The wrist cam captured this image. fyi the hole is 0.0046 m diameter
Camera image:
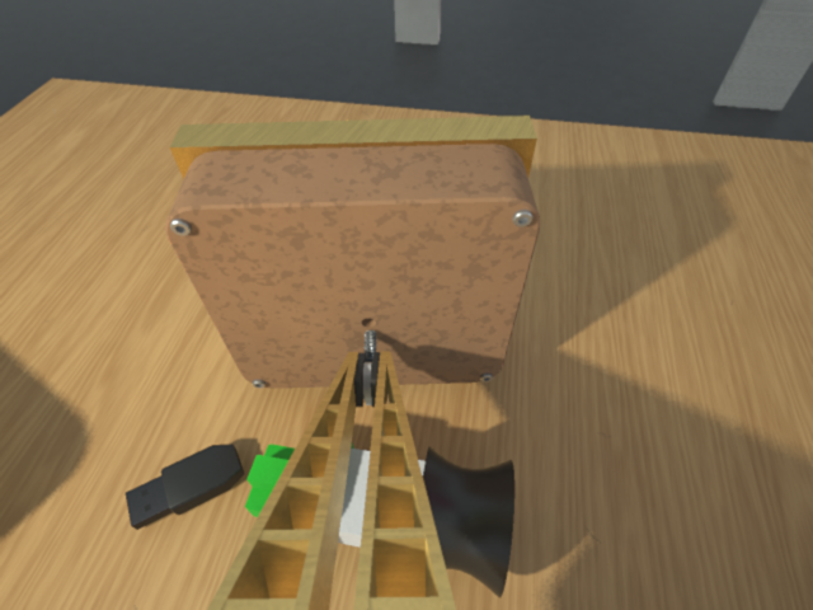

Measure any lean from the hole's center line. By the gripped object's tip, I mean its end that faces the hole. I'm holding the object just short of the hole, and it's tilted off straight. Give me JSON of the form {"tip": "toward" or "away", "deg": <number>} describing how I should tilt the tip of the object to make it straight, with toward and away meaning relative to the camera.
{"tip": "away", "deg": 10}
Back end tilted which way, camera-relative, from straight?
Away from the camera.
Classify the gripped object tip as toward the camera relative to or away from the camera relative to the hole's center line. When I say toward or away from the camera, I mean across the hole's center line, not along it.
Away
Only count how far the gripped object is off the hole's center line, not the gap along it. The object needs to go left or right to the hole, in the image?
Left
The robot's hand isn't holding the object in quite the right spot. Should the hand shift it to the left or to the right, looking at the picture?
It should shift it to the left.
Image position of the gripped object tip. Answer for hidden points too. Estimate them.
(370, 332)
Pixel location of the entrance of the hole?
(368, 322)
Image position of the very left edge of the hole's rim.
(361, 322)
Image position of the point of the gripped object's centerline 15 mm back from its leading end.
(369, 377)
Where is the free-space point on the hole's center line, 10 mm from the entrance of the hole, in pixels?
(367, 349)
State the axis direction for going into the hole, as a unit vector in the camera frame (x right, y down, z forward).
[-0.02, -0.78, 0.63]
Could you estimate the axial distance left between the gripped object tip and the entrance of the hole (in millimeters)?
0.4
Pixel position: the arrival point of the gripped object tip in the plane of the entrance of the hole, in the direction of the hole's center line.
(370, 331)
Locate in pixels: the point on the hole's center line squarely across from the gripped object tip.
(368, 323)
